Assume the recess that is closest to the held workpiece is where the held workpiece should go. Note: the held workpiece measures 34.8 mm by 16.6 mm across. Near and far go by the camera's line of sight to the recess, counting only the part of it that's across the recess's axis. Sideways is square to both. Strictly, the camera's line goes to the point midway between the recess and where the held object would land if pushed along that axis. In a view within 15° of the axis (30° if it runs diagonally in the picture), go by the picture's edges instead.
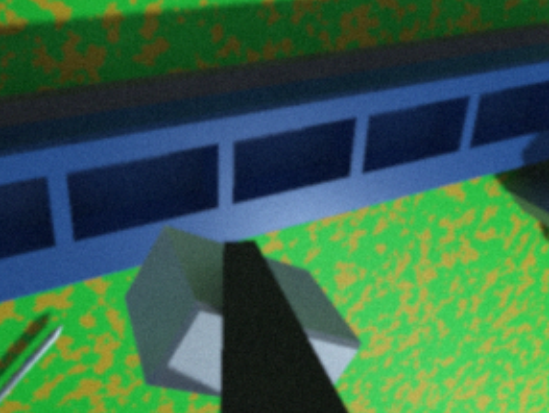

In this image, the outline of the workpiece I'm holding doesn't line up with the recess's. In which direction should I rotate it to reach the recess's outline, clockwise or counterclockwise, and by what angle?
Counterclockwise, 30°.

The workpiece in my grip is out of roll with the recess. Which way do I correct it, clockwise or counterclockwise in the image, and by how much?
Counterclockwise, by 30°.

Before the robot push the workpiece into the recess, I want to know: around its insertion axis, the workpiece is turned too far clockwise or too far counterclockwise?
Too far clockwise

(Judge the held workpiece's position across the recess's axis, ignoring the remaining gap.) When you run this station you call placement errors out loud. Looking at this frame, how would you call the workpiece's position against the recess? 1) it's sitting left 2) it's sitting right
2

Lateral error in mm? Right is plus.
2.6 mm

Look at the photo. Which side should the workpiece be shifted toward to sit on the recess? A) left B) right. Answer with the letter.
A

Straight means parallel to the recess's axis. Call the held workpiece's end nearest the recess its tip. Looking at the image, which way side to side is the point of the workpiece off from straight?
Right

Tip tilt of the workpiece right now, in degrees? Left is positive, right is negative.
-5°

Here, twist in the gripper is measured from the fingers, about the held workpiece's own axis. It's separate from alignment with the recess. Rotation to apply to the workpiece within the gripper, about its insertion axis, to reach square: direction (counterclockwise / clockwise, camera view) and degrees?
counterclockwise, 30°

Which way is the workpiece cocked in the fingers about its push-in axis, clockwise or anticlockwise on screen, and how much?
clockwise, 30°

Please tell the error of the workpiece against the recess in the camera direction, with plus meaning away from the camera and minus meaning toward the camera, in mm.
+7.9 mm

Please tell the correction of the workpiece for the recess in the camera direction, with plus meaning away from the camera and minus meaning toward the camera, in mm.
-7.9 mm
